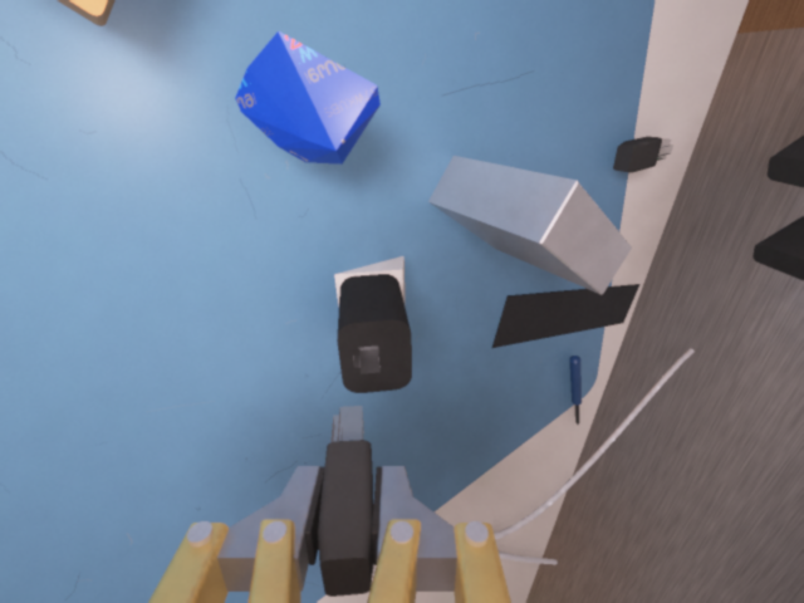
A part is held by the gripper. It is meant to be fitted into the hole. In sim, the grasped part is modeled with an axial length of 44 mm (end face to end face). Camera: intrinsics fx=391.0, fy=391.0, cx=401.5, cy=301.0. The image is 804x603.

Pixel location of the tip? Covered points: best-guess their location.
[352, 419]
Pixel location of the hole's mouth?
[369, 360]
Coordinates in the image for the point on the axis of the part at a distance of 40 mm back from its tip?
[346, 559]
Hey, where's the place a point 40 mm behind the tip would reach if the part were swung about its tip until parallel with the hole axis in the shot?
[352, 558]
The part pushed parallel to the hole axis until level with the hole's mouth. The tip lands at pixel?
[352, 361]
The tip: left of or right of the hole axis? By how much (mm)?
Left, 6 mm
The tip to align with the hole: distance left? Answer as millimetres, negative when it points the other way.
-6
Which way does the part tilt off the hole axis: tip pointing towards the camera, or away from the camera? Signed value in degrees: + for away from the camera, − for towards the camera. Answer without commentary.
-1
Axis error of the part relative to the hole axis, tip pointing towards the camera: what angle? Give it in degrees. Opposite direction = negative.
1
